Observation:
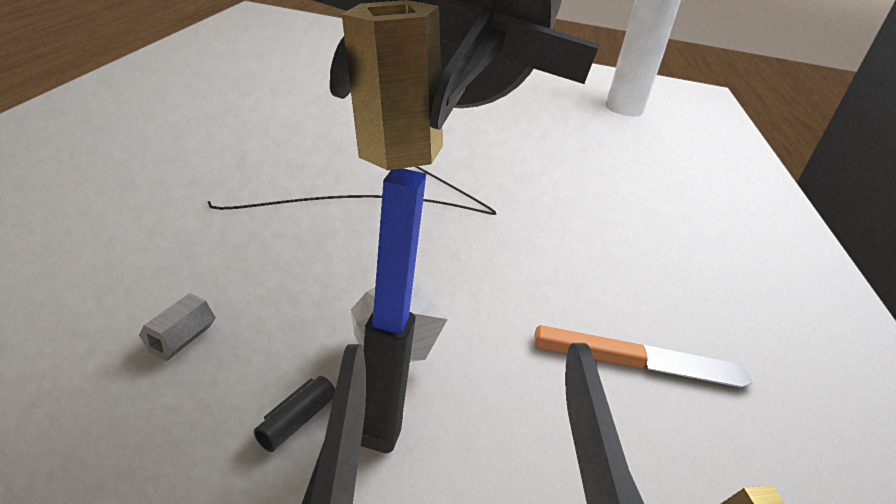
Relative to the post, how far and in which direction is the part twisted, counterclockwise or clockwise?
It's twisted 30° counterclockwise.

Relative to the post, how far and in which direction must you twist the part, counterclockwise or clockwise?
Twist it 30° clockwise.

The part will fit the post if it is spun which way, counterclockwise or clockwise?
clockwise

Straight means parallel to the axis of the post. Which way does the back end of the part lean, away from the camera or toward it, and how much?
Away from the camera, 2 degrees.

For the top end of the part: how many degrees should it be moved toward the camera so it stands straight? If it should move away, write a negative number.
+2°

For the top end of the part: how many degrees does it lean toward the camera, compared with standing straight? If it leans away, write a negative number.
-2°

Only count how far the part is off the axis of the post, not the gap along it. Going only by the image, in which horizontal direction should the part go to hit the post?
Rightward

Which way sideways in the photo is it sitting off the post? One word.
left

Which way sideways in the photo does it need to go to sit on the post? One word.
right

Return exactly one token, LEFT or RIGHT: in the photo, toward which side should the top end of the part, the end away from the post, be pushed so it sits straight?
RIGHT

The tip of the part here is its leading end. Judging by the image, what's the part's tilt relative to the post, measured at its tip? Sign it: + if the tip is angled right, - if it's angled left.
9°

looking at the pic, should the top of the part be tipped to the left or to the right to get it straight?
right
